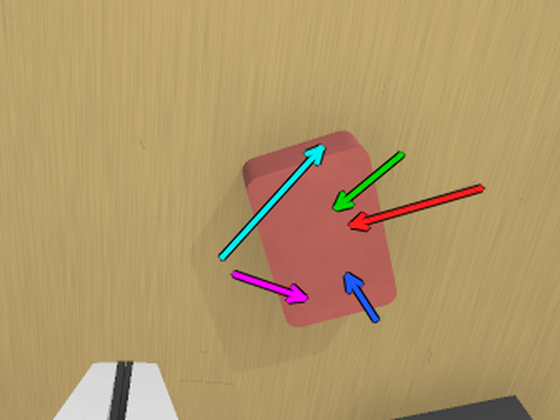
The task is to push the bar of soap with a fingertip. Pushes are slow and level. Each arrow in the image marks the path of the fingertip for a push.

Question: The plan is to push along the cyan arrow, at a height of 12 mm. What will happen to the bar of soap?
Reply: It slides, and turns clockwise by about 40° (seen from above).
